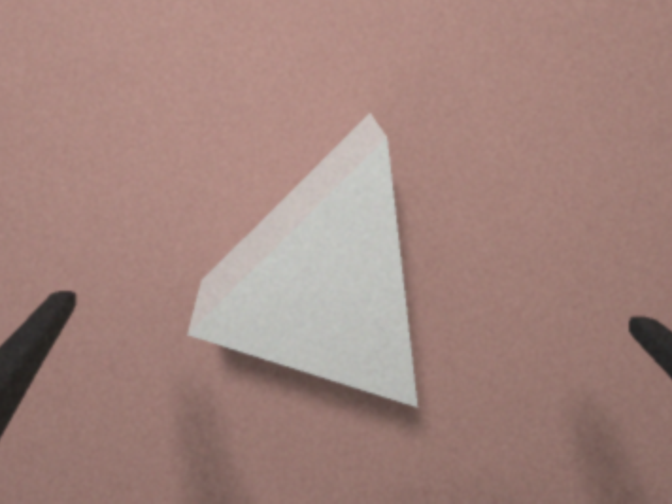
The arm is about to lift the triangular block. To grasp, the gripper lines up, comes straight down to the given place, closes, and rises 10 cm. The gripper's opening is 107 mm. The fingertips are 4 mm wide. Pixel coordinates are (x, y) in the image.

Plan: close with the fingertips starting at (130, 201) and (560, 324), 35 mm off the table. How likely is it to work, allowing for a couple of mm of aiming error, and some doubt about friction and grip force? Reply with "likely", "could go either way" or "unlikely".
unlikely
